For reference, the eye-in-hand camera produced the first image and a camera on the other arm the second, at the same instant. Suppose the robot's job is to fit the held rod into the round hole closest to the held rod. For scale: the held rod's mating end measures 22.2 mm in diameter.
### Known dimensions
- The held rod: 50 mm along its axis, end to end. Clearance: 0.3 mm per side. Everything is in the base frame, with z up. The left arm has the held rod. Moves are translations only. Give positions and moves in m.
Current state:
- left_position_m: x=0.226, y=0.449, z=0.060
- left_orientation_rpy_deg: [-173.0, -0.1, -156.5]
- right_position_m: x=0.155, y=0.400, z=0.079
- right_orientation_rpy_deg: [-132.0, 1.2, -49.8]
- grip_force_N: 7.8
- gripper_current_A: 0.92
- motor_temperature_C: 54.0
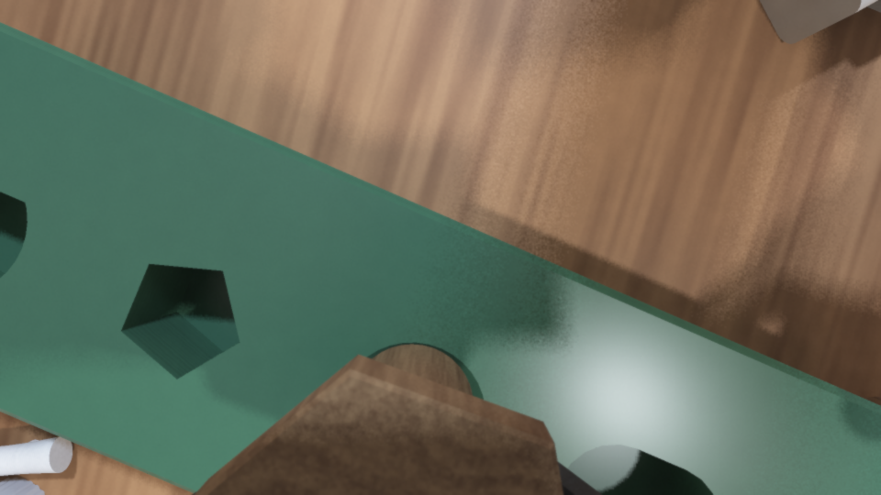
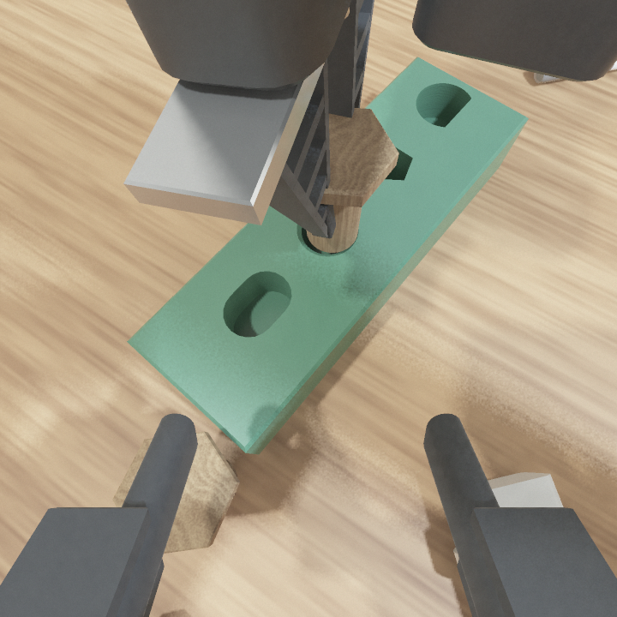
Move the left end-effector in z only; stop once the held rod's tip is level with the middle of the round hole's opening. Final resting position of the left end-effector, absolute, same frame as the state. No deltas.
x=0.226, y=0.449, z=0.060
